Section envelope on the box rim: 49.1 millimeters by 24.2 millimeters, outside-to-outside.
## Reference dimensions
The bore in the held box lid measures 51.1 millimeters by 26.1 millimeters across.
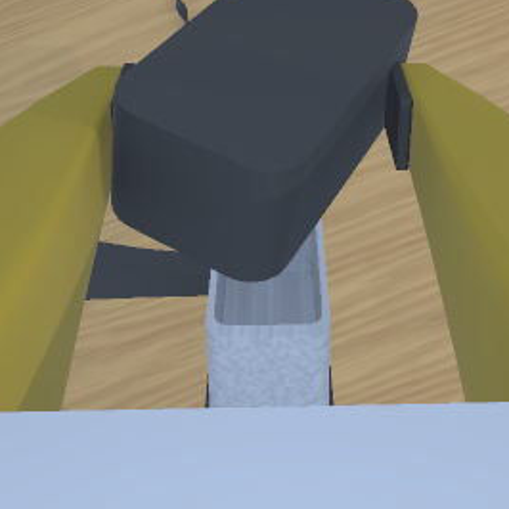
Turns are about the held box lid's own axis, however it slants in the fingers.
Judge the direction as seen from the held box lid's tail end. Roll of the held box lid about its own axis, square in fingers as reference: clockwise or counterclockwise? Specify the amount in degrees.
29 degrees clockwise

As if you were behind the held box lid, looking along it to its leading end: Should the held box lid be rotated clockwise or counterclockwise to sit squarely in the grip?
Counterclockwise

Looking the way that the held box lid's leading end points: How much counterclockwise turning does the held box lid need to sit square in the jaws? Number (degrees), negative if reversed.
29
